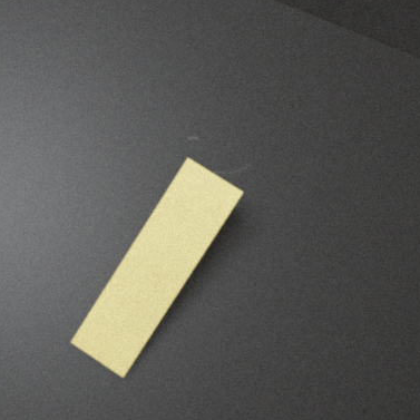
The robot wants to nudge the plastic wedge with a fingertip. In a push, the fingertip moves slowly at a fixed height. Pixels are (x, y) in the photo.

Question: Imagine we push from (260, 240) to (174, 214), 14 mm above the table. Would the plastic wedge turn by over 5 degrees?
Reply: Yes
